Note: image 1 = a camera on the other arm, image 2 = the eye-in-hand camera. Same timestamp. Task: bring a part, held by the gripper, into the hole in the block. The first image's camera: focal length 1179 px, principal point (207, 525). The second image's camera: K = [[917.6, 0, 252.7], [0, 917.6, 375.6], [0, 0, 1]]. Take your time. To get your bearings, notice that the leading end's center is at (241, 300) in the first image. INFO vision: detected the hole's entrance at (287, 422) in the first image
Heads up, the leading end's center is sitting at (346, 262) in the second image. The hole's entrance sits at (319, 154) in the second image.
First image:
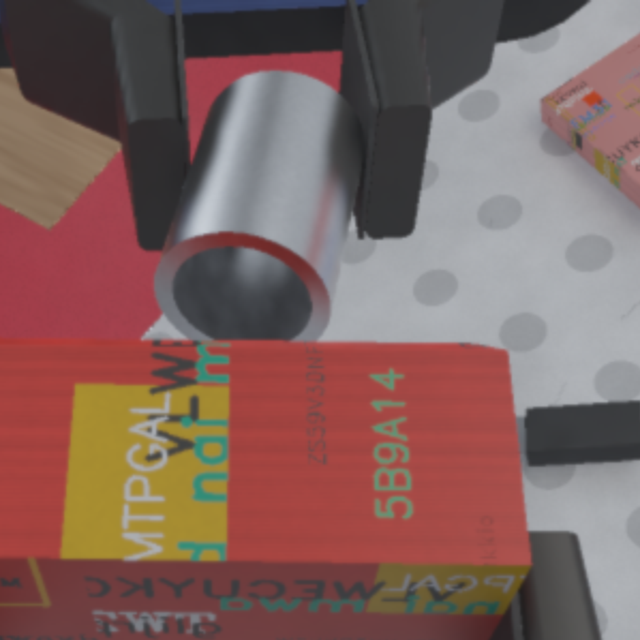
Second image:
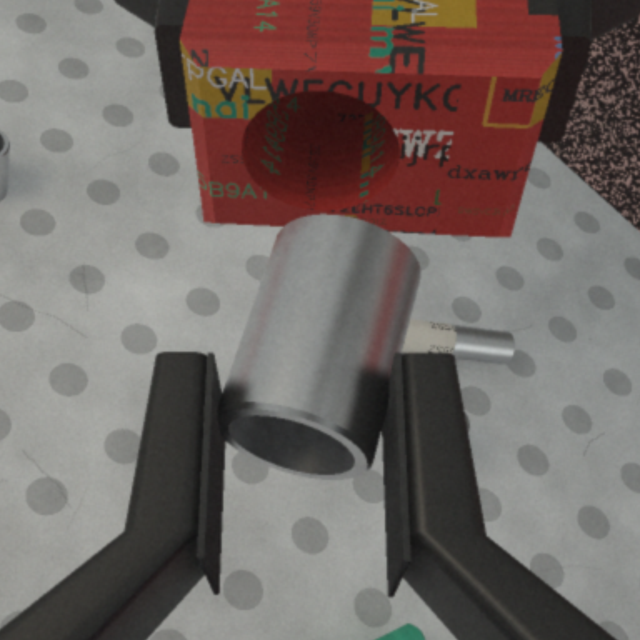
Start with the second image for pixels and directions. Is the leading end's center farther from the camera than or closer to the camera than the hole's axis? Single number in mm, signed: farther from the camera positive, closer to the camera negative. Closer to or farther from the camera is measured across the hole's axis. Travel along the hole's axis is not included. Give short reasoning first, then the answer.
The second image: leading end at (346, 262), hole at (319, 154)
The first image: leading end at (241, 300), hole at (287, 422)
Let g be the gap along the axis, d the offset away from the second image's camera, and s the offset to the right in the second image
s ≈ 4.7 mm
In the second image it looks 13.0 mm out along the axis: 0.68 g + 0.73 d - 0.02 s = 13.0
In the first image it looks 13.0 mm out along the axis: 0.86 g - 0.52 d + 0.01 s = 13.0
Solving: g = 16.6 mm, d = 2.5 mm
Answer: 2.5

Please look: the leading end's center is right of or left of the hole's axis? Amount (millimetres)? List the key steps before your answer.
Leading end at (346, 262), hole at (319, 154)
Gap along the axis ≈ 16.6 mm
Pushed straight in, it lands at (353, 170)
Its miss has a component of 34.6 px right
Scale that way ≈ 7.34 px/mm
Offset = 34.6 / 7.34 = 4.7 mm
Answer: 4.7 mm right

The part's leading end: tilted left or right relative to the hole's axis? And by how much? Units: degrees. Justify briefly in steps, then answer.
Leading end at (346, 262)
20 mm back along its center line: (305, 398)
If it were straight, that would be at (337, 394)
The difference has a component of 31.2 px left
At about 8.56 px/mm, that's 31.2 / 8.56 = 3.6 mm
Its tail end leans asin(3.6 / 20) = 10° that way, so its leading end points right
Answer: 10° right

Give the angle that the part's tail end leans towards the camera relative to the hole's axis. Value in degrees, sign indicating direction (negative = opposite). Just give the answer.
-7
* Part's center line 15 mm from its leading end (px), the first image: (267, 204)
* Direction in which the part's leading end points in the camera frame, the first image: [-0.21, 0.82, -0.53]
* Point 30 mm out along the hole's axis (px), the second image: (302, 332)
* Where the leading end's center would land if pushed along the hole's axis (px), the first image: (240, 435)

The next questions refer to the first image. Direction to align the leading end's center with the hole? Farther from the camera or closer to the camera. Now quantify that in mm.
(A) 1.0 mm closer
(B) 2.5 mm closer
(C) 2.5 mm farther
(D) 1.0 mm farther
B

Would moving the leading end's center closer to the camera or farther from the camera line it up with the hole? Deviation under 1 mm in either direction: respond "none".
Closer

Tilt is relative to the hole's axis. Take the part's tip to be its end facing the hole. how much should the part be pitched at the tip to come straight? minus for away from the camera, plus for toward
-7°

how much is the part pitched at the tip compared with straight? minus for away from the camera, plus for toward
+7°
